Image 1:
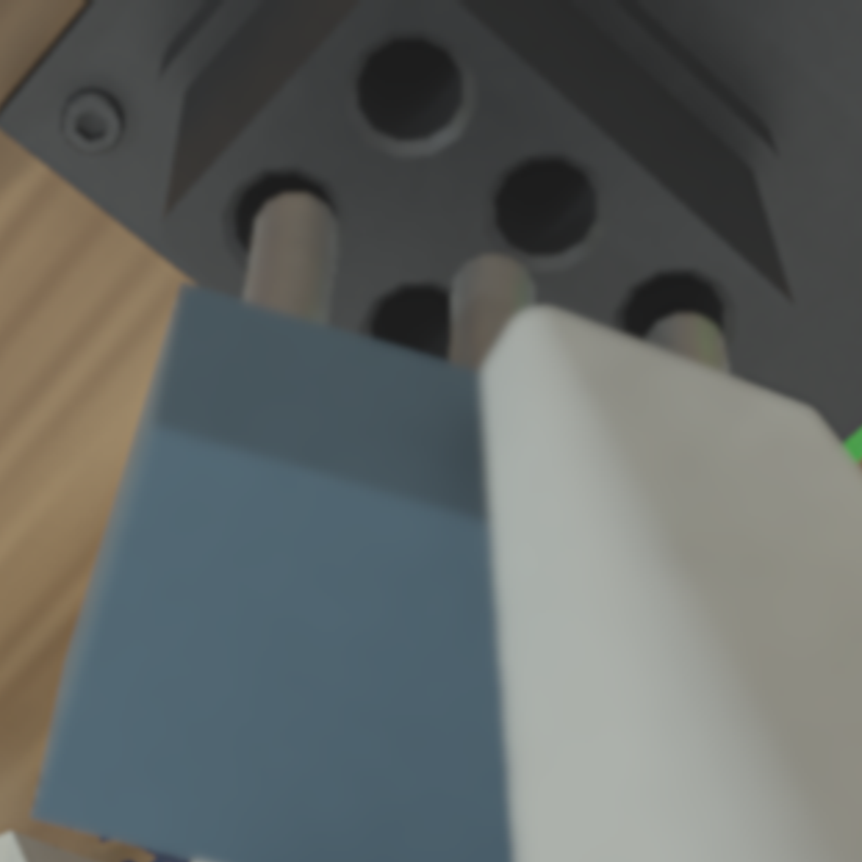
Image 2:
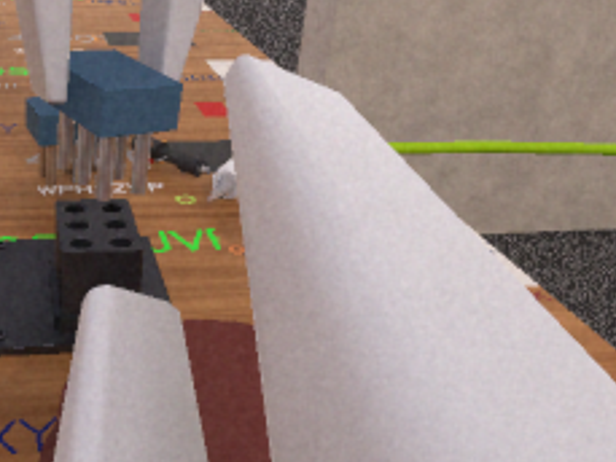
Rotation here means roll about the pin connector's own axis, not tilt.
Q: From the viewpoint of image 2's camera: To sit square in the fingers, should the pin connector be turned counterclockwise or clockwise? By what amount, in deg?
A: 9° clockwise
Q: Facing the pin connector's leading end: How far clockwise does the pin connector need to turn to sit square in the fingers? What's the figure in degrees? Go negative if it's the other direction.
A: -9
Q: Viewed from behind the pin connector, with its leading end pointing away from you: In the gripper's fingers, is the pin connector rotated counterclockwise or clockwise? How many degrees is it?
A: 9° counterclockwise
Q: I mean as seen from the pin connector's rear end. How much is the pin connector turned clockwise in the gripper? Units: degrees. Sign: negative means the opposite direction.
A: -9
